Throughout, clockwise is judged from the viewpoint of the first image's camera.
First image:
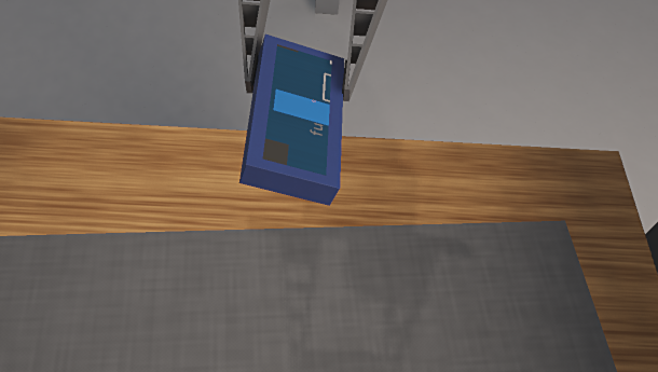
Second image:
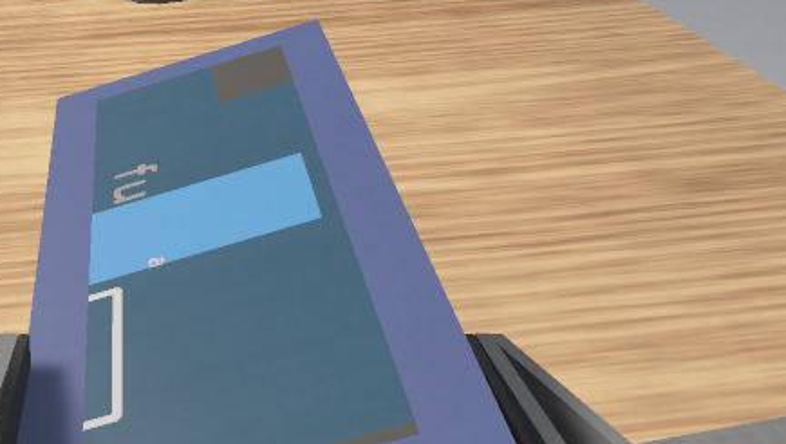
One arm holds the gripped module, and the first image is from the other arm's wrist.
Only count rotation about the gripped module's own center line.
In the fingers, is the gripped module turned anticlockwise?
no
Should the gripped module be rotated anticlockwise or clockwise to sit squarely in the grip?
anticlockwise
